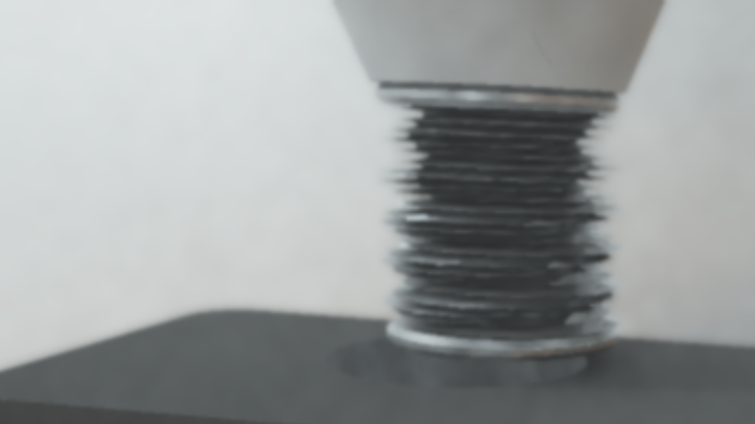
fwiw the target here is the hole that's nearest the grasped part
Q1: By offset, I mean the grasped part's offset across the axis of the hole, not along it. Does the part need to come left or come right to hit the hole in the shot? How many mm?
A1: Left, 3.2 mm

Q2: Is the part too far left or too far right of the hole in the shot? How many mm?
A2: Right, 3.2 mm
